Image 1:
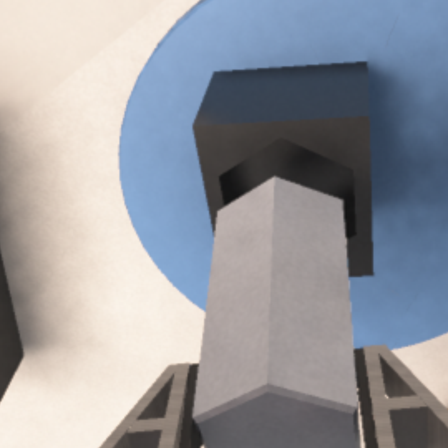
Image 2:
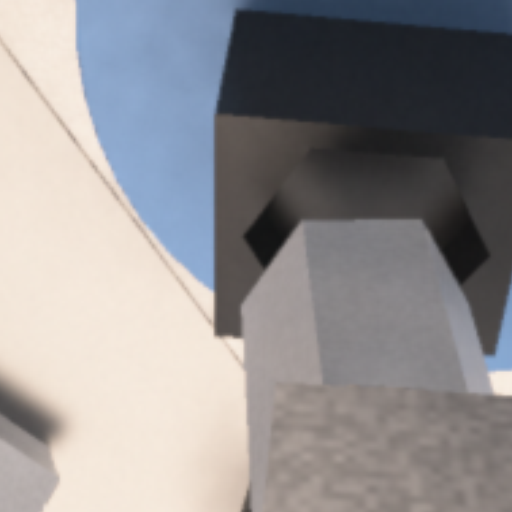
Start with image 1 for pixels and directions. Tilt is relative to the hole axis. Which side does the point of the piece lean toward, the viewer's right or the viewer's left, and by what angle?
The viewer's left, 5°
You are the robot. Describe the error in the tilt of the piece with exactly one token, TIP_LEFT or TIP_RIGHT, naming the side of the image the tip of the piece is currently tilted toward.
TIP_LEFT
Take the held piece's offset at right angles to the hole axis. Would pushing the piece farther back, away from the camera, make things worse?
No
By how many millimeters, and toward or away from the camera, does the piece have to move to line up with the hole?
1.1 mm away from the camera.
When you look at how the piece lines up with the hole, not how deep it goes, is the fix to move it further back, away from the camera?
Yes
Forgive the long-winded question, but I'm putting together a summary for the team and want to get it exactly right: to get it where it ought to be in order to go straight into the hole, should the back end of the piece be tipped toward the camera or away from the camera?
Toward
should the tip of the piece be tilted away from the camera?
yes
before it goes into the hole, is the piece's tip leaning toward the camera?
yes
